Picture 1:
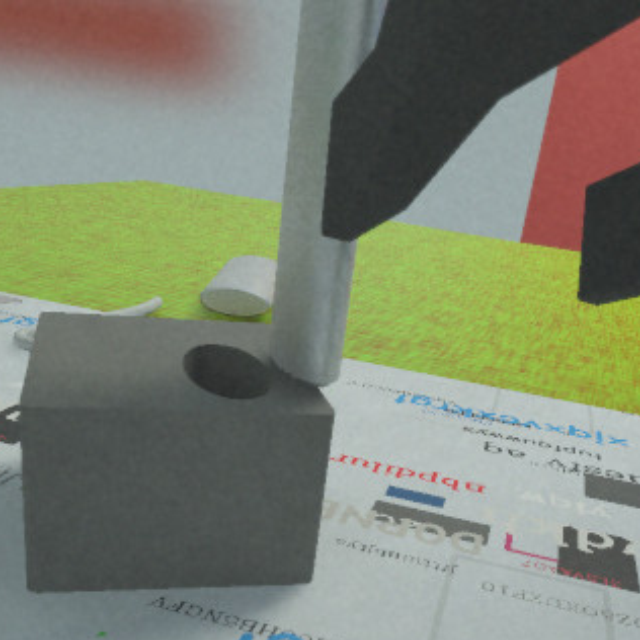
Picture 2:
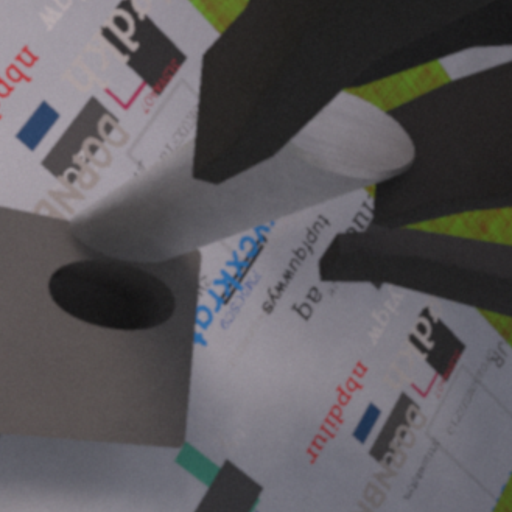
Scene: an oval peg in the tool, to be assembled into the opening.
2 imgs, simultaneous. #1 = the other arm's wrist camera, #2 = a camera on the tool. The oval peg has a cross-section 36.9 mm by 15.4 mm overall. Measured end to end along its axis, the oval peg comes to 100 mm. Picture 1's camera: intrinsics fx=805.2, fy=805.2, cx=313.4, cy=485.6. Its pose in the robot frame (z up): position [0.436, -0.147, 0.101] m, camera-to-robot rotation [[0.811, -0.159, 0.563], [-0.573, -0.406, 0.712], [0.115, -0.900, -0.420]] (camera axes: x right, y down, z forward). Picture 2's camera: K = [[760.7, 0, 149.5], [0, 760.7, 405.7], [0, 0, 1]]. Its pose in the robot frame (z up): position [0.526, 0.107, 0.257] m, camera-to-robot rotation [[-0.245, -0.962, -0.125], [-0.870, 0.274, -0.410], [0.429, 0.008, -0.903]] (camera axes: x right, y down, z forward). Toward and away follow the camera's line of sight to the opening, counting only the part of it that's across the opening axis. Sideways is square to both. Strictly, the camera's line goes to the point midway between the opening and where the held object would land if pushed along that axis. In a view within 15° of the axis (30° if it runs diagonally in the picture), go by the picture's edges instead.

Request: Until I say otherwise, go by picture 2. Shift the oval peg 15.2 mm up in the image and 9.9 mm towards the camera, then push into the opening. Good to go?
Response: Not yet. That move goes the wrong way. Shift the oval peg 15.2 mm down in the image and 9.9 mm towards the camera. Then guide it straight in.
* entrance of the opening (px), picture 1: (226, 369)
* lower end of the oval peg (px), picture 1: (302, 364)
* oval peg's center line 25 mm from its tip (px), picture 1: (314, 258)
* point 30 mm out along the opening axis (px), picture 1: (236, 239)
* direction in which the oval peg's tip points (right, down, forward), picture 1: [-0.11, 0.90, 0.42]
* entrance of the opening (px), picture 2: (114, 295)
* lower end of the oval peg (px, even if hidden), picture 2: (126, 235)
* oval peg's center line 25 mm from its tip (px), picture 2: (162, 218)
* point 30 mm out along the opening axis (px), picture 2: (157, 281)
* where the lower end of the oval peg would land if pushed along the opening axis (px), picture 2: (122, 237)
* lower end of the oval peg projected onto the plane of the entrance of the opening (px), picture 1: (301, 373)

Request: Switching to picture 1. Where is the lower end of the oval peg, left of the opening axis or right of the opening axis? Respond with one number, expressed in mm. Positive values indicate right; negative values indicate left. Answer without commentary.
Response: 17.9
